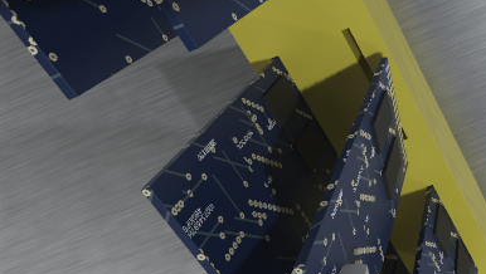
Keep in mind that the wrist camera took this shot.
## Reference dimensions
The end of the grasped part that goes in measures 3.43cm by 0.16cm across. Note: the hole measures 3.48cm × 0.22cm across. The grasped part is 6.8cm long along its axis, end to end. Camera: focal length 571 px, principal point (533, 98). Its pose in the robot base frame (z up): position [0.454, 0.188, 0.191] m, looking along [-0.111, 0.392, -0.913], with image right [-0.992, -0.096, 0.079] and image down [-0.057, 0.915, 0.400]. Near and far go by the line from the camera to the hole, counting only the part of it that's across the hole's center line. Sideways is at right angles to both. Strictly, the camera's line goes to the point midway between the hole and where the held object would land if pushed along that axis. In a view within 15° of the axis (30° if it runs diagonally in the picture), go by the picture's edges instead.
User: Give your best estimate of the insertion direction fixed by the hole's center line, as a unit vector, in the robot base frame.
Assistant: [0.00, 0.00, -1.00]
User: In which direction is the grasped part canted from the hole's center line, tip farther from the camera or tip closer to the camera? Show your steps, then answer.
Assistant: If it were straight, the grasped part would be seen about 26° from end-on
It's seen about 35° from end-on
Its rear end leans 35 - 26 = 9° farther from the camera, so its tip points closer to the camera
=> Closer
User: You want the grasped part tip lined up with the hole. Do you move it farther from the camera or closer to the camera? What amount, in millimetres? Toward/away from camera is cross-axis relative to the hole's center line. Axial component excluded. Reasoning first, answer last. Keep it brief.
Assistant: Tip at (395, 112), hole at (376, 87)
Gap along the axis ≈ 2.6 mm
Pushed straight in, it lands at (397, 108)
Its miss has a component of 13.1 px farther from the camera
Scale that way ≈ 3.34 px/mm
Offset = 13.1 / 3.34 = 3.9 mm
=> Closer, 3.9 mm
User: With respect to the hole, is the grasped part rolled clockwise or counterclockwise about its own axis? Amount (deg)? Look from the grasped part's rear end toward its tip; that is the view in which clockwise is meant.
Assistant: Clockwise, 18°
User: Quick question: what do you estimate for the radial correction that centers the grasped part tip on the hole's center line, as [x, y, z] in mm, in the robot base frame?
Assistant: [5.6, -6.1, 0.0]
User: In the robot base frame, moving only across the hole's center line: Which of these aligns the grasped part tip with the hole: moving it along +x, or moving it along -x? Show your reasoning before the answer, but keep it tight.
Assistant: Move right ≈ -7.3 mm, along [-0.94, 0.33, 0.00]
Move farther from the camera ≈ -3.9 mm, along [0.33, 0.94, 0.00]
x: -7.3 × -0.94 + -3.9 × 0.33 = 5.6 mm
=> +x
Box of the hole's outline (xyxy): [341, 27, 408, 141]
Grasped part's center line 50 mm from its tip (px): (350, 254)
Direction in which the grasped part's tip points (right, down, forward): [-0.03, -0.53, 0.85]
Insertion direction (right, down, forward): [-0.08, -0.40, 0.91]
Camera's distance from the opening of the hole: 15.9 cm
